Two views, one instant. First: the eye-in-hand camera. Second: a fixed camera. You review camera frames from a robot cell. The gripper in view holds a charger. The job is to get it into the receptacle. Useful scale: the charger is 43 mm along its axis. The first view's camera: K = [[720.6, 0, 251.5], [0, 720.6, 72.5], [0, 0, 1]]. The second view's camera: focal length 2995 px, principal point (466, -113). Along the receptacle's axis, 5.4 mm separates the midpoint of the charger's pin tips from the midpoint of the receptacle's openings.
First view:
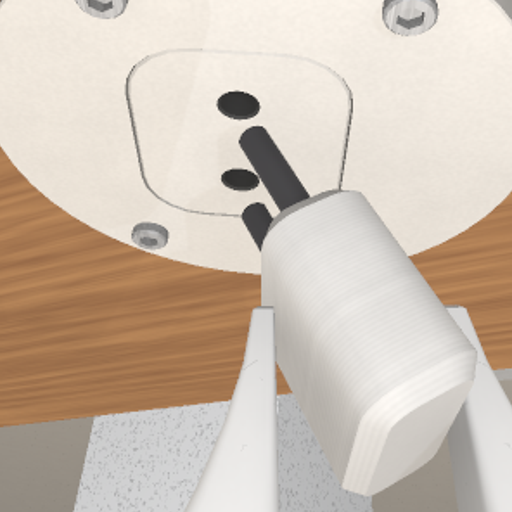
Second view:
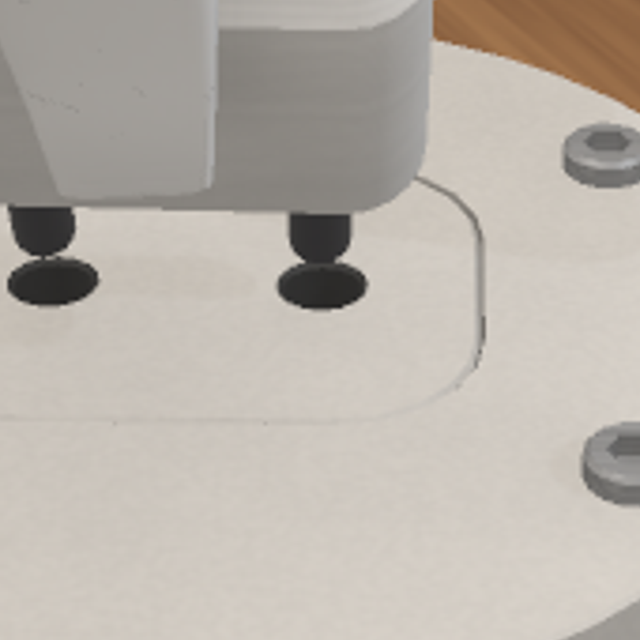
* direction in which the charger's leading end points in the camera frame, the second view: [-0.04, 0.55, 0.83]
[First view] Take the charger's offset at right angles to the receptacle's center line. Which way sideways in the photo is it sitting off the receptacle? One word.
right
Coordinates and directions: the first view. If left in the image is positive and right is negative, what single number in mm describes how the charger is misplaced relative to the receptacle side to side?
-2 mm
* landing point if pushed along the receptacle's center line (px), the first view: (254, 146)
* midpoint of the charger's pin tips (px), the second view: (182, 235)
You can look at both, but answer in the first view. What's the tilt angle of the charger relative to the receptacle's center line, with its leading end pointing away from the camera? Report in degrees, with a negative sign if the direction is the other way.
4
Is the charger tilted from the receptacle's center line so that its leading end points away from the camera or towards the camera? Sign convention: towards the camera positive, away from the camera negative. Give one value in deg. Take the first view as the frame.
-4
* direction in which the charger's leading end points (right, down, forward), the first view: [-0.44, -0.64, 0.63]
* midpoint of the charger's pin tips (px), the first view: (251, 174)
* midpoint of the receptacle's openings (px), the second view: (187, 283)
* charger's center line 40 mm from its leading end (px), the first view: (401, 421)
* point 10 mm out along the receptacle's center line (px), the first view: (232, 198)
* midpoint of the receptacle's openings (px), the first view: (239, 145)
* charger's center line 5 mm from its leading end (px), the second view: (179, 201)
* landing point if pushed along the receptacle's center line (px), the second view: (184, 301)
